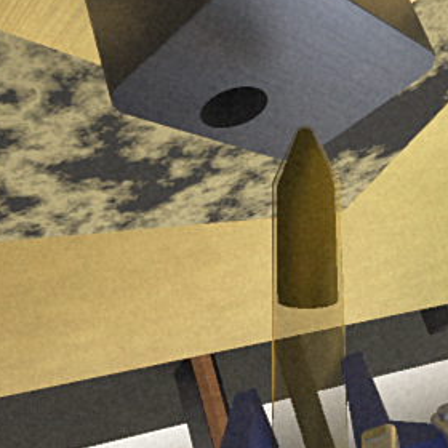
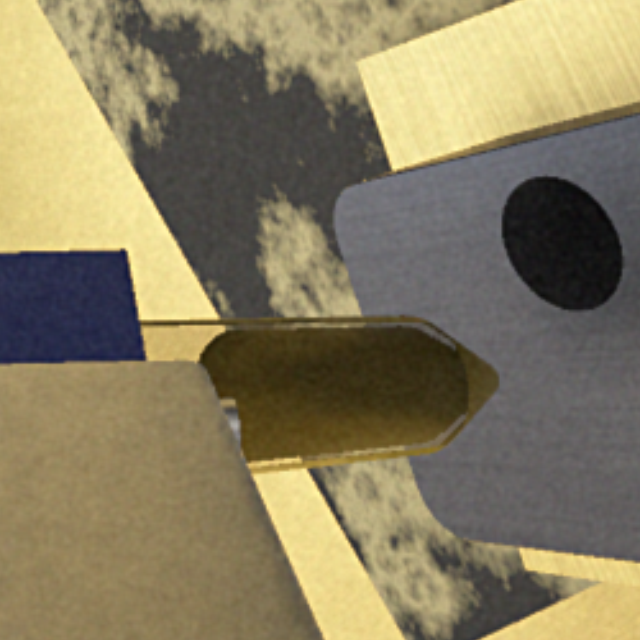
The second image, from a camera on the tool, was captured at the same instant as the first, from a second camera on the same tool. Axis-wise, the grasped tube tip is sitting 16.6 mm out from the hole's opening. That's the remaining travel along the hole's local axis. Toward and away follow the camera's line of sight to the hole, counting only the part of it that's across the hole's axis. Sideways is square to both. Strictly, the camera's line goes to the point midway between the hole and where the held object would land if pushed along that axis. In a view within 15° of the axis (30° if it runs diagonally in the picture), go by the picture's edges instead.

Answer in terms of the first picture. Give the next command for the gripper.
Swing the grasped tube's tail end 17° right, pivoting on its tip. Shift the grasped tube 19 mm left and 2 mm away from the camera. Then slide it straight in.

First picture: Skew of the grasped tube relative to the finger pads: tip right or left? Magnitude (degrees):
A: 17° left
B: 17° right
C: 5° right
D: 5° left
B
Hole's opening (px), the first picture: (234, 108)
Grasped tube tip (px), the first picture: (304, 129)
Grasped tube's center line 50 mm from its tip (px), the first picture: (307, 287)
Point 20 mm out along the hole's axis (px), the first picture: (251, 161)
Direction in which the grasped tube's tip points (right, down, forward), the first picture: [0.00, -0.94, 0.33]
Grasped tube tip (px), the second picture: (485, 379)
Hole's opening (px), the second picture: (559, 243)
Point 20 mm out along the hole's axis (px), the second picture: (474, 276)
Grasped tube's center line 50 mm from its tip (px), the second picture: (258, 394)
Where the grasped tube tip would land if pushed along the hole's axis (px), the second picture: (554, 348)
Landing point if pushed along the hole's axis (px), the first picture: (288, 85)

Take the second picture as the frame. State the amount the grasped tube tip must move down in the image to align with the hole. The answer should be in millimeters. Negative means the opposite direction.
-15

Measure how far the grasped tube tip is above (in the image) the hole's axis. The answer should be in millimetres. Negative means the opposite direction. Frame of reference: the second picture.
-15
